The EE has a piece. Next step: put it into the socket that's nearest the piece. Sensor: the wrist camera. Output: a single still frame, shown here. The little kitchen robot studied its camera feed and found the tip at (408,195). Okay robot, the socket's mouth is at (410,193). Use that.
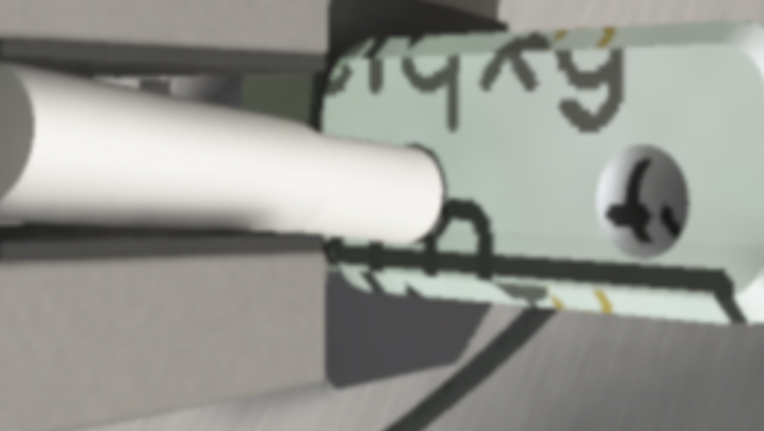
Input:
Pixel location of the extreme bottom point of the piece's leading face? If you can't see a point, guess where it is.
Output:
(405,243)

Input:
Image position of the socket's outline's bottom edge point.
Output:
(411,244)

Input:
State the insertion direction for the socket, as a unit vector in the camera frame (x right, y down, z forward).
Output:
[0.78, 0.01, 0.62]

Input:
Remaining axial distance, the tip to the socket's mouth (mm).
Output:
8.2 mm

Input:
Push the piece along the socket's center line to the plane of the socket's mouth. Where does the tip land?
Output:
(483,194)

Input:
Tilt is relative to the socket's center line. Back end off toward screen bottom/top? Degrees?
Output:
Toward screen top, 6°

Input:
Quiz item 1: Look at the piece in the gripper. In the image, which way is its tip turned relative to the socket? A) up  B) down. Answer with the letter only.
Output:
B

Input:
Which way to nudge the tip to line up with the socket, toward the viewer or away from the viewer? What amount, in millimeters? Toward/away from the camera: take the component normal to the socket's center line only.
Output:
8.1 mm away

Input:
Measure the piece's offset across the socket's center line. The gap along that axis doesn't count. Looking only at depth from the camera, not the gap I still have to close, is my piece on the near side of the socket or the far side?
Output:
It's on the near side.
